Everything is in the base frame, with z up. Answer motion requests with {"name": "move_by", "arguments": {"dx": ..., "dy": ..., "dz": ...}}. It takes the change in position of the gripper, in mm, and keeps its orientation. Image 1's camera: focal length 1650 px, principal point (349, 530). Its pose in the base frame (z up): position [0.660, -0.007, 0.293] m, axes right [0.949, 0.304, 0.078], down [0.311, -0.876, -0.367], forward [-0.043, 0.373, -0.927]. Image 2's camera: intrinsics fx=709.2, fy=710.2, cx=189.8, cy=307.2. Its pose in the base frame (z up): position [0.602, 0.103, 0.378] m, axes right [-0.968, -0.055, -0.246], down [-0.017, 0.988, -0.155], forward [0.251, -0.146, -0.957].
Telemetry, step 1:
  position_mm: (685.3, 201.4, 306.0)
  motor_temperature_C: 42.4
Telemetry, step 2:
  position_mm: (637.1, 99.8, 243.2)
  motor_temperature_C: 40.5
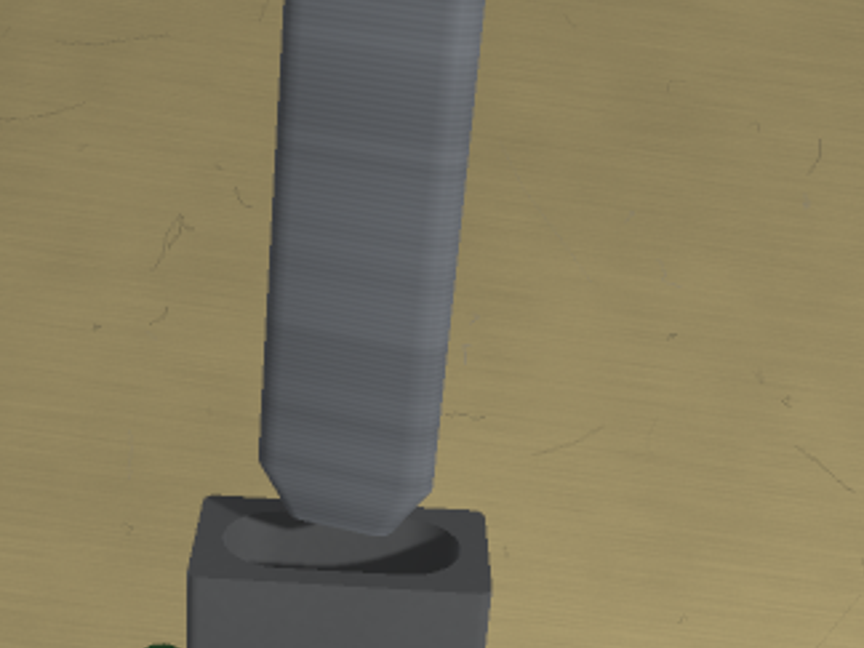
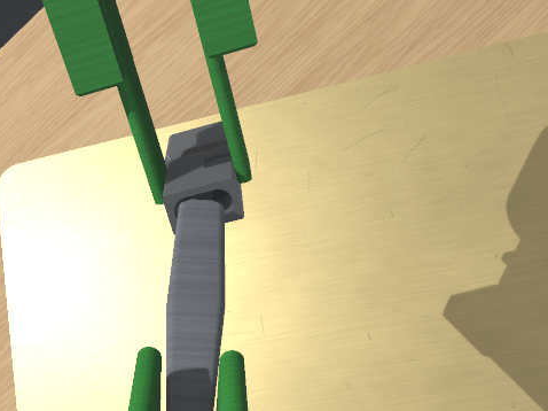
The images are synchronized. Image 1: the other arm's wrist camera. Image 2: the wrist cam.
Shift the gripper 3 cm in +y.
{"name": "move_by", "arguments": {"dx": 0.0, "dy": 30.0, "dz": 0.0}}
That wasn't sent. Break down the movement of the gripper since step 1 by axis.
(-48.2, -101.6, -62.8)
